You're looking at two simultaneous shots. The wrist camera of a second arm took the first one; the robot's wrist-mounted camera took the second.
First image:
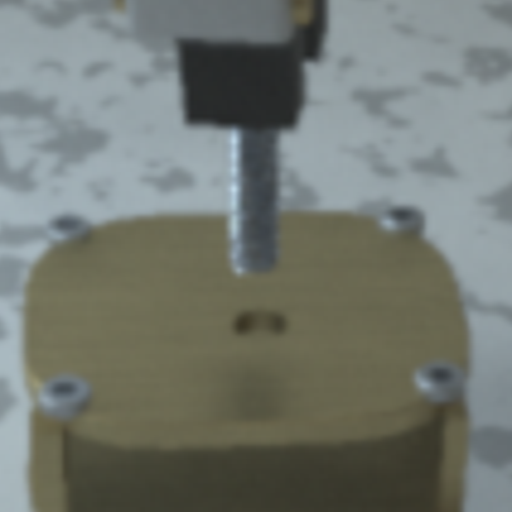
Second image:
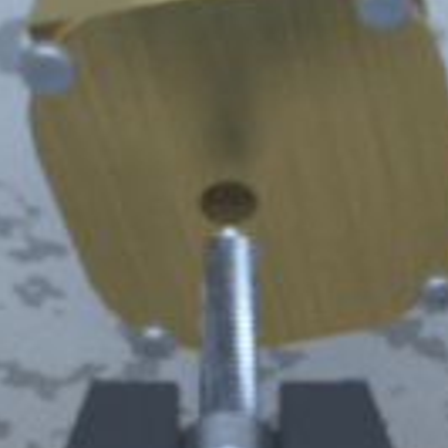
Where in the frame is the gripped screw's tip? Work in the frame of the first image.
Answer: (255, 262)

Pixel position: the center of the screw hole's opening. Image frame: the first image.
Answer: (260, 324)

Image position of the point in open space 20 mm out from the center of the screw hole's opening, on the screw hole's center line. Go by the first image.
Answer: (262, 186)

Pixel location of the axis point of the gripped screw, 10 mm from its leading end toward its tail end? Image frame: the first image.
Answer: (254, 192)

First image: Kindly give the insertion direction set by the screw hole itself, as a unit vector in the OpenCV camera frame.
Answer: [-0.05, 0.88, 0.48]

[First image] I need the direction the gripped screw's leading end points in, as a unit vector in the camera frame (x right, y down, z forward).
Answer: [-0.04, 0.88, 0.48]

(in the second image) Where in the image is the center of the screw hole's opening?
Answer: (228, 203)

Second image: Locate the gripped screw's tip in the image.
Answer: (229, 248)

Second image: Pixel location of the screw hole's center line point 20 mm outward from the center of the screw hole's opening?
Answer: (228, 322)

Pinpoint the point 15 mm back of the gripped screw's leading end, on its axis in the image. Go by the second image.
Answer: (229, 343)

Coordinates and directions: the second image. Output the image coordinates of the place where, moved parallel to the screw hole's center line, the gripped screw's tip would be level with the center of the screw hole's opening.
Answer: (229, 198)

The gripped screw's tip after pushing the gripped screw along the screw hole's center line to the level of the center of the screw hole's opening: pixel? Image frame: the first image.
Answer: (254, 323)
